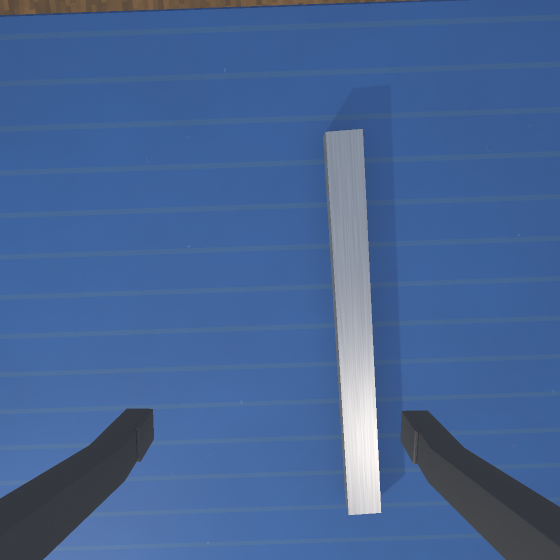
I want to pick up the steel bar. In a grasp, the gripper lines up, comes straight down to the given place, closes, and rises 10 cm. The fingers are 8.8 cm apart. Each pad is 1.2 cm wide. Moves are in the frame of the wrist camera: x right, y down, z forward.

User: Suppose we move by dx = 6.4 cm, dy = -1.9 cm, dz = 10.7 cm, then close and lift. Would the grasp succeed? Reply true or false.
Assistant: true

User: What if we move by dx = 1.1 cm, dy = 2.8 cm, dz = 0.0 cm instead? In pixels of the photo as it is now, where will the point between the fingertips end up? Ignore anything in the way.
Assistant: (308, 504)

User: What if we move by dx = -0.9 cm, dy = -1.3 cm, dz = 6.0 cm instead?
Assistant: (260, 356)

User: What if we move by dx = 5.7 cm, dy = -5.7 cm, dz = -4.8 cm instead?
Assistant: (521, 258)

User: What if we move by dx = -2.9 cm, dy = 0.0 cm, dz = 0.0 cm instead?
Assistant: (197, 424)

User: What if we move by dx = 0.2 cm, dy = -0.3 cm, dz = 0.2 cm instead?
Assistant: (282, 414)

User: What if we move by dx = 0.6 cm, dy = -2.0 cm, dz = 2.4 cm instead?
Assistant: (292, 355)

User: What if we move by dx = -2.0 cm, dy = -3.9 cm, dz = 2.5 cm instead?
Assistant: (230, 309)
